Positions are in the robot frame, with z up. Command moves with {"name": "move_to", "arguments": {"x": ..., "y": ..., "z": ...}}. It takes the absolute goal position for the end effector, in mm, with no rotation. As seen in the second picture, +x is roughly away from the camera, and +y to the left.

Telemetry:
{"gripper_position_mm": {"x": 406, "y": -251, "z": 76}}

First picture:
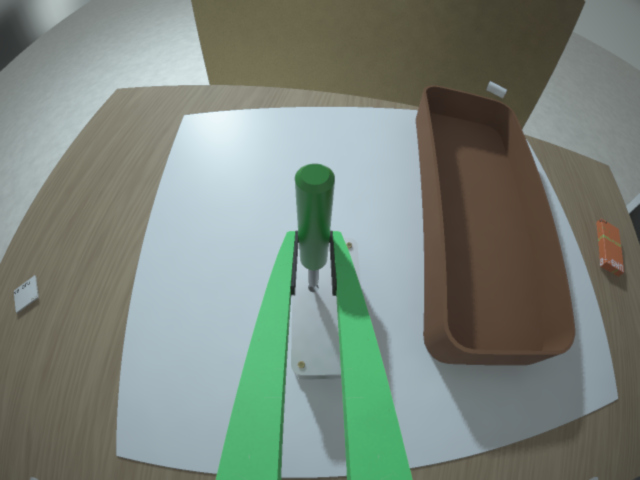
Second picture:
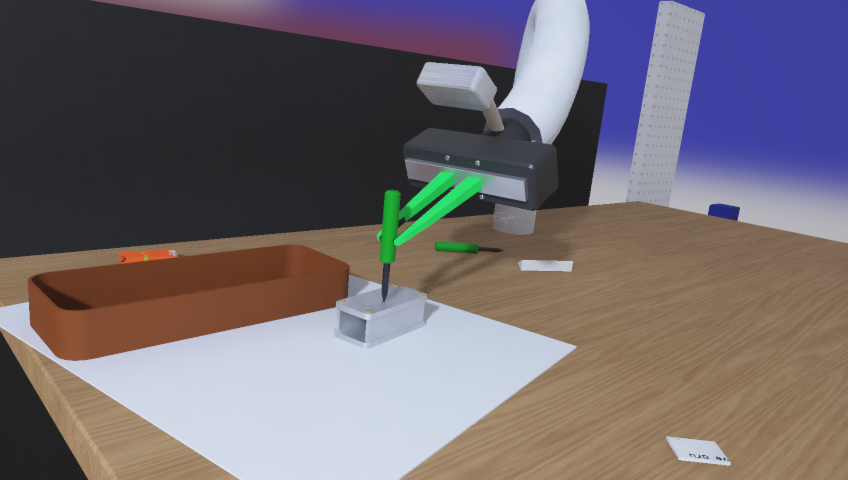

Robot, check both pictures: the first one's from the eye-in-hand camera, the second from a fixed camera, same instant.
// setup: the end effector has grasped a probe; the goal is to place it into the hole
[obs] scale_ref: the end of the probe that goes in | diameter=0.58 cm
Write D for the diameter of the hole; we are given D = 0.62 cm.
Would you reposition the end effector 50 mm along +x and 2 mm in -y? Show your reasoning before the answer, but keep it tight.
Now at {"x": 406, "y": -251, "z": 76}
Move by {"x": 50, "y": -2, "z": 0}
x: 406 + 50 = 456
y: -251 - 2 = -253
z: 76 + 0 = 76
So: {"name": "move_to", "arguments": {"x": 456, "y": -253, "z": 76}}
